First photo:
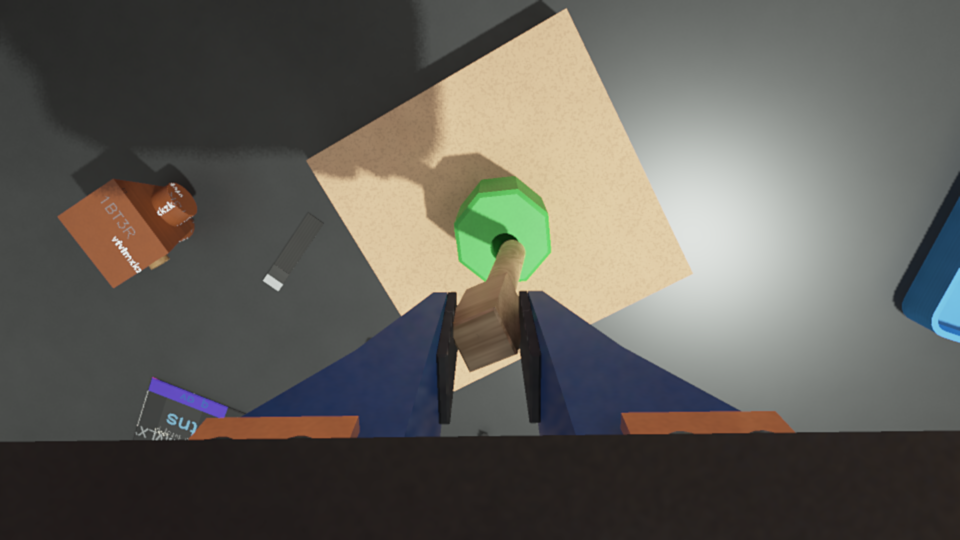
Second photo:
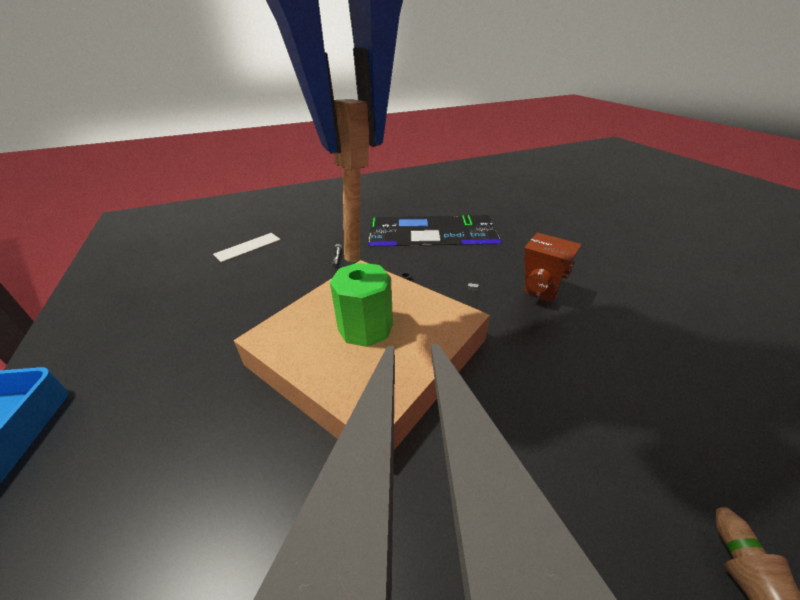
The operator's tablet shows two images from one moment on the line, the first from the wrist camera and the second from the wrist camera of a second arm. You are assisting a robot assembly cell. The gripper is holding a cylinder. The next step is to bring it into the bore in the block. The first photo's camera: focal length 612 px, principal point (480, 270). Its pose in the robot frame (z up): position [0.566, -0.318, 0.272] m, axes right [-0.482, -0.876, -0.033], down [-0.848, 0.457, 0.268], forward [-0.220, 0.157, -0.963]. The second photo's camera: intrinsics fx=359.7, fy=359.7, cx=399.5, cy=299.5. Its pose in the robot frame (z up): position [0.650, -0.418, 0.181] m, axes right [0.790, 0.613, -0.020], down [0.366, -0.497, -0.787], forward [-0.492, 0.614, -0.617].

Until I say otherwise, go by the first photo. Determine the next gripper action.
Swing the cylinder's rear end 6° right, pivoting on its tip. Move the cylinder 2.4 mm left and 1.4 mm down in the image. Then guide it straight in.
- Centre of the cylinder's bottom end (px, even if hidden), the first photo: (512, 251)
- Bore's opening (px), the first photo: (505, 247)
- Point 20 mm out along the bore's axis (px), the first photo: (505, 262)
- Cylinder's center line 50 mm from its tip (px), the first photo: (496, 298)
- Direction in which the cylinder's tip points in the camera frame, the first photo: [0.13, -0.27, 0.95]
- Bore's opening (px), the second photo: (357, 275)
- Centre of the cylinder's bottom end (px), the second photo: (352, 259)
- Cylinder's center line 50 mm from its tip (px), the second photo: (351, 168)
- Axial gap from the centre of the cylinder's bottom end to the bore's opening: 12.1 mm
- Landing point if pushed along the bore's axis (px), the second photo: (354, 277)
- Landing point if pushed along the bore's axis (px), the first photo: (512, 243)
